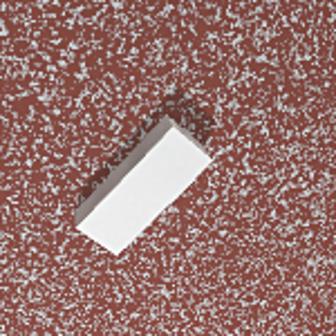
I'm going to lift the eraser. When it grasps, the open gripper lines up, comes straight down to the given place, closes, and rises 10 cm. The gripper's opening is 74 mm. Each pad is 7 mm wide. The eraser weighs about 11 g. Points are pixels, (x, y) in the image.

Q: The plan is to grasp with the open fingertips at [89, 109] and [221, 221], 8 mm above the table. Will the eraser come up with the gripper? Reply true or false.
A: true
